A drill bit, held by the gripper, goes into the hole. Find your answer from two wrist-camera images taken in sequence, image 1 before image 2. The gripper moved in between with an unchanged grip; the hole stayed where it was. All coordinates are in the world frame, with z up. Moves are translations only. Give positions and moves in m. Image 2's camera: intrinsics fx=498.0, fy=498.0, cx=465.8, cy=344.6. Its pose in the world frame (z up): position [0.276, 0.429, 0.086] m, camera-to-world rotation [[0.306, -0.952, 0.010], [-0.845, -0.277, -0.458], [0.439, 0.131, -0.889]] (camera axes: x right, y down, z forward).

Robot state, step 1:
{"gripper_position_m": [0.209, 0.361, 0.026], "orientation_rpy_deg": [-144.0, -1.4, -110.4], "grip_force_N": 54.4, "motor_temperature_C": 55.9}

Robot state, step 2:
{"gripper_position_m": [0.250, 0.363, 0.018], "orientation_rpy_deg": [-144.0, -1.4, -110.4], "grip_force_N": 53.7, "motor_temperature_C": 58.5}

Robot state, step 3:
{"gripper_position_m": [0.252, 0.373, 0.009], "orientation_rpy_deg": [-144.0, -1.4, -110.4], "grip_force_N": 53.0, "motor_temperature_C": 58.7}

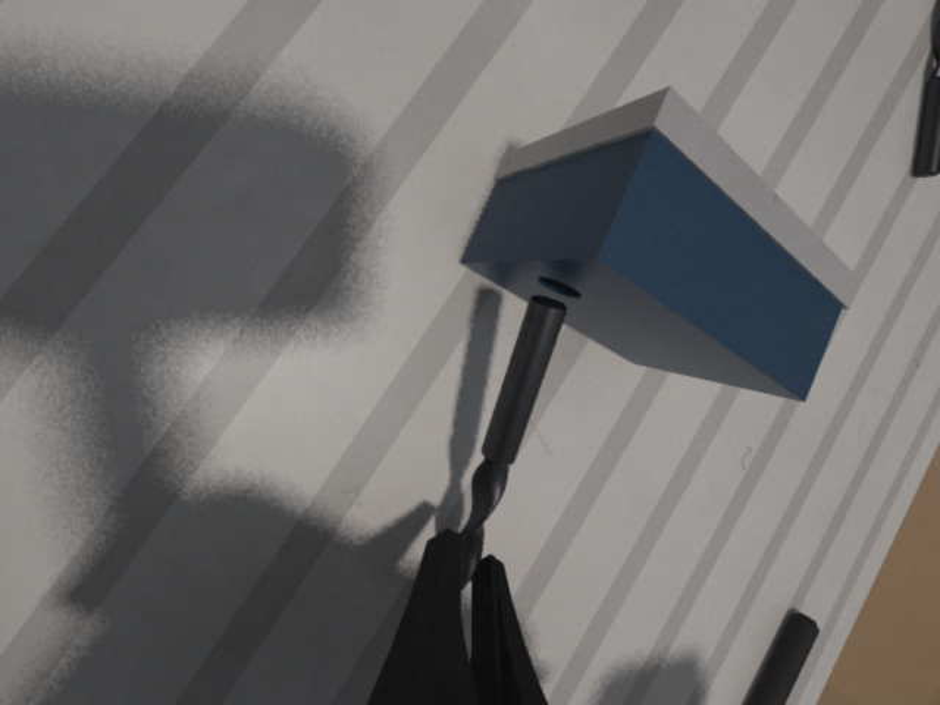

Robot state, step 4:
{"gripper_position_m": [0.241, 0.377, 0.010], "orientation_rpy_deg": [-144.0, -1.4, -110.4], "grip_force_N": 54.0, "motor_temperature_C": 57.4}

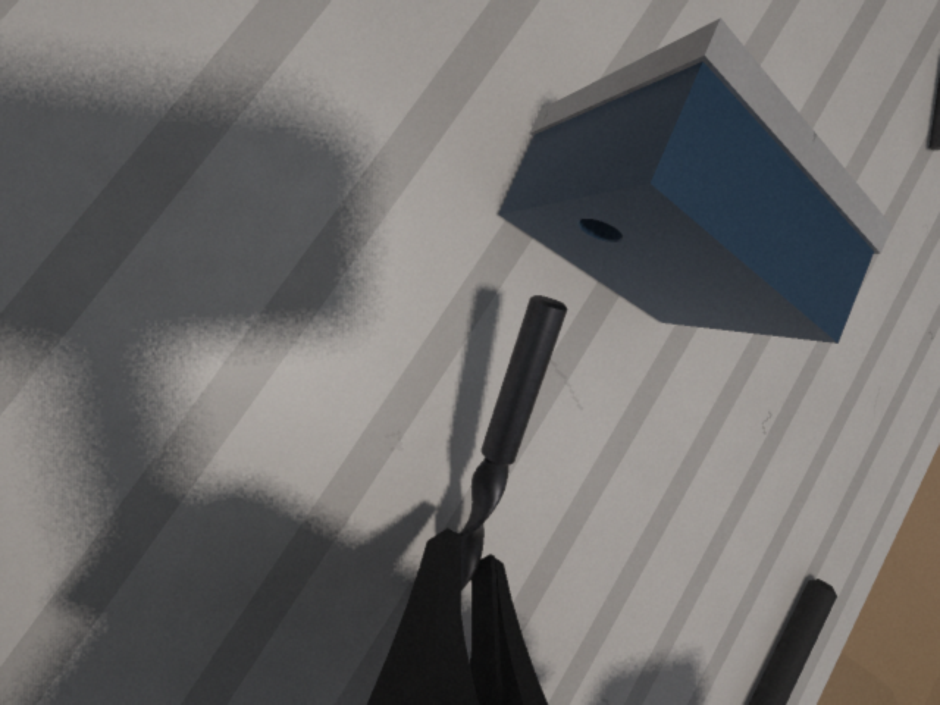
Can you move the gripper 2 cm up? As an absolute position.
[0.241, 0.377, 0.030]
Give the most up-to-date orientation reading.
[-144.0, -1.4, -110.4]
